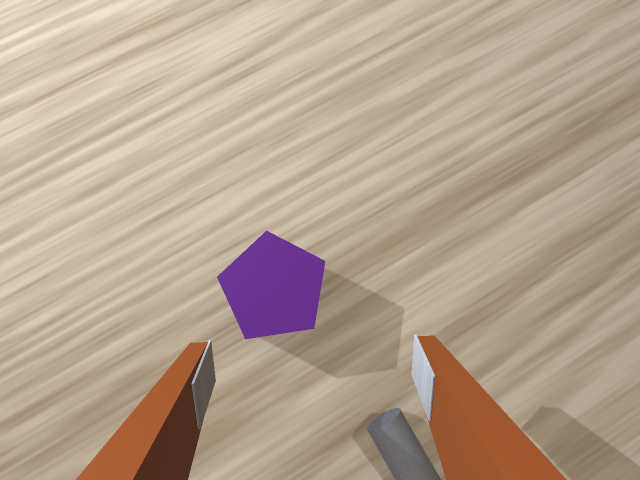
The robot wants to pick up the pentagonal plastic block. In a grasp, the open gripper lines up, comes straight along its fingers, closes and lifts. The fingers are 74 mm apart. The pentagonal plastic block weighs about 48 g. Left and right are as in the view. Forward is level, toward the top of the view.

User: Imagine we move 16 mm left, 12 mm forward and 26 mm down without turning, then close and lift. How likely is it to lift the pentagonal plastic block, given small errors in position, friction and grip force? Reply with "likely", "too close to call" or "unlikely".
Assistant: too close to call

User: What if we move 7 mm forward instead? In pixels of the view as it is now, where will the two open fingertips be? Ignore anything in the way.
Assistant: [214, 341] and [411, 336]

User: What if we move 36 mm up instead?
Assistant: [183, 373] and [442, 365]

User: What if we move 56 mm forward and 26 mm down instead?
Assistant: [233, 228] and [394, 224]

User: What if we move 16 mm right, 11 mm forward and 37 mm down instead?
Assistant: [268, 328] and [427, 323]

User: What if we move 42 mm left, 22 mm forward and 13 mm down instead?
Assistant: [119, 302] and [301, 297]

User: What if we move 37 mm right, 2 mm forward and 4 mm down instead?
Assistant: [313, 354] and [505, 349]

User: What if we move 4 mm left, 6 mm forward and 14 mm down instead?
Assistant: [213, 342] and [395, 337]

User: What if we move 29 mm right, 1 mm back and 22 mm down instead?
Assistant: [294, 357] and [467, 352]
